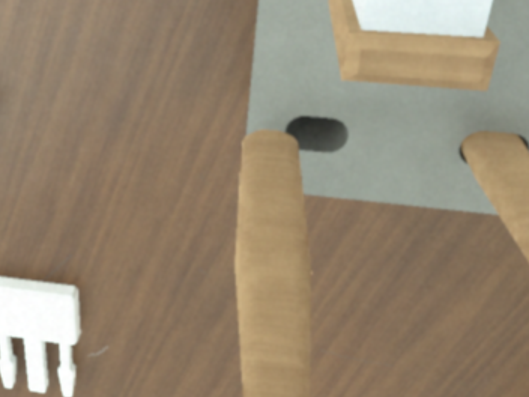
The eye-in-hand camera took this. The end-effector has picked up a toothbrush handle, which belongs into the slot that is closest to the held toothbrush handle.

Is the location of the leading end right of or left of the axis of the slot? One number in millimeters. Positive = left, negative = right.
9
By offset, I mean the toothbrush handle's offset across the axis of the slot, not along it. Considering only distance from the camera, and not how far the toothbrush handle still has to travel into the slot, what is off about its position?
It is too close to the camera
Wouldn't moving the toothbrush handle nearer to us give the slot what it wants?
No
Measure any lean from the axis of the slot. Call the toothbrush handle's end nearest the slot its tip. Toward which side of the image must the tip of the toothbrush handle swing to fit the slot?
Right
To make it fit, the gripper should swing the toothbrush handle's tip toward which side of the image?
Right
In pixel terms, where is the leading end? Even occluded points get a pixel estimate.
[269, 138]
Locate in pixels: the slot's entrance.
[316, 134]
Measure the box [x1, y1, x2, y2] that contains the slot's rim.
[284, 115, 348, 152]
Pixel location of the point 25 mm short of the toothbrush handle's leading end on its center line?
[271, 202]
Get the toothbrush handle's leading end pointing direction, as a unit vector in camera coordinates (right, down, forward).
[0.17, -0.47, 0.87]
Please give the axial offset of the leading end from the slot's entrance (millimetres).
4
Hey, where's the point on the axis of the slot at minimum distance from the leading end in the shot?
[316, 143]
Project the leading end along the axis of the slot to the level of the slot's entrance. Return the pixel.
[270, 129]
